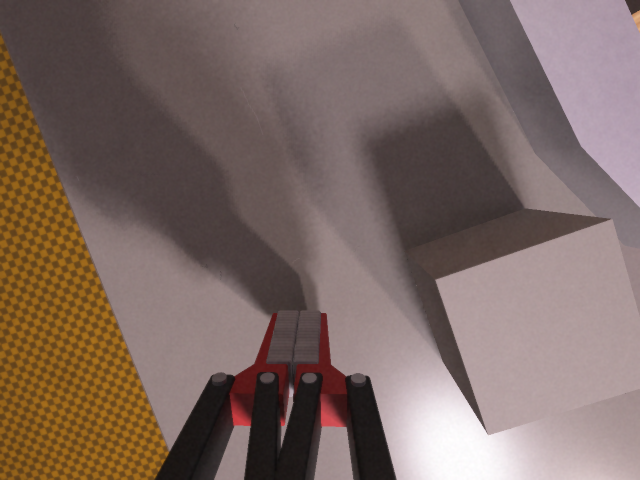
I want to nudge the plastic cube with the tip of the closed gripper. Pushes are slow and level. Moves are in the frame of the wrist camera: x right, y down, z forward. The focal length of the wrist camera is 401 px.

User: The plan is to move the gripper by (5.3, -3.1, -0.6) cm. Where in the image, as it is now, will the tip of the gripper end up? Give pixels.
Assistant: (432, 251)

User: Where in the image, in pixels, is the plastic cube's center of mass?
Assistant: (509, 305)

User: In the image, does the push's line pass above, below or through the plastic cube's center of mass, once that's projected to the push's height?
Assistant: Above it

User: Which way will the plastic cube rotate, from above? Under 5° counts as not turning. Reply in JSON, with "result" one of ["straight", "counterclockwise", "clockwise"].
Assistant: {"result": "clockwise"}

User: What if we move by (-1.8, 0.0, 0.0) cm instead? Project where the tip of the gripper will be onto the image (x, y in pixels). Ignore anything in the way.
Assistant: (257, 326)
